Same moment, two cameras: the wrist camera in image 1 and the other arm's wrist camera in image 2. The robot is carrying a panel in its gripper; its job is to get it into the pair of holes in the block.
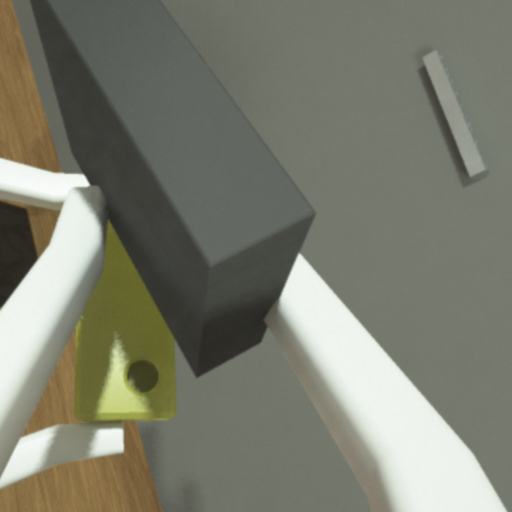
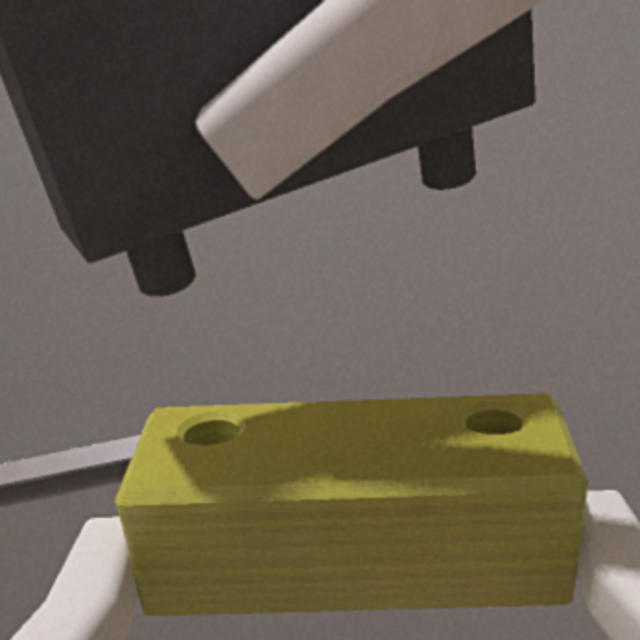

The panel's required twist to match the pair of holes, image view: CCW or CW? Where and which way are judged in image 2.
CW

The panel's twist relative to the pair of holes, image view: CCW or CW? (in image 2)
CCW

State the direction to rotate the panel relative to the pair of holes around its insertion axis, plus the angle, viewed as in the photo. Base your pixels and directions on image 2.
clockwise, 27°

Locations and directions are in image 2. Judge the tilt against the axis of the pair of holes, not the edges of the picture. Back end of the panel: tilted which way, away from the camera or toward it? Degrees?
Toward the camera, 4°

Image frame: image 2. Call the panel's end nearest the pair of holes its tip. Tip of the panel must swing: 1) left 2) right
1

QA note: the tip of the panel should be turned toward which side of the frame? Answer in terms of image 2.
Left

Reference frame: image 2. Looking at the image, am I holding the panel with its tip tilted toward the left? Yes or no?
No

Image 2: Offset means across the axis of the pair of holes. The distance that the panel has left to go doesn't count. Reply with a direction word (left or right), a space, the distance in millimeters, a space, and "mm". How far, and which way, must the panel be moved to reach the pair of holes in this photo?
right 4 mm

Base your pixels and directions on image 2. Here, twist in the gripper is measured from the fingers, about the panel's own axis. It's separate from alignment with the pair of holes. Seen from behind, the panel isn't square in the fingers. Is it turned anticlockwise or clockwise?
anticlockwise

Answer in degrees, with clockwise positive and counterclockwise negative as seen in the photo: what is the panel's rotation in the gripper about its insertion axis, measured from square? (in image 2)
-27°

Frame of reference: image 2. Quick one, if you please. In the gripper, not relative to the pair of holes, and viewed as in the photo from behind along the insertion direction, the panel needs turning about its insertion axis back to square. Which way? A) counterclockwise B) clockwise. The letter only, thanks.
B

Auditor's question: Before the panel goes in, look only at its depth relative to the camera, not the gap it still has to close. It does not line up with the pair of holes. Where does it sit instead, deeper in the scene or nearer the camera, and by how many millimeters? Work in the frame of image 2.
Deeper in the scene, 4 mm

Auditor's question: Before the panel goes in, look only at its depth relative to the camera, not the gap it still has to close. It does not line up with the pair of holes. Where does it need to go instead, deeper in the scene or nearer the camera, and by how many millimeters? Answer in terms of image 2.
Nearer the camera, 4 mm
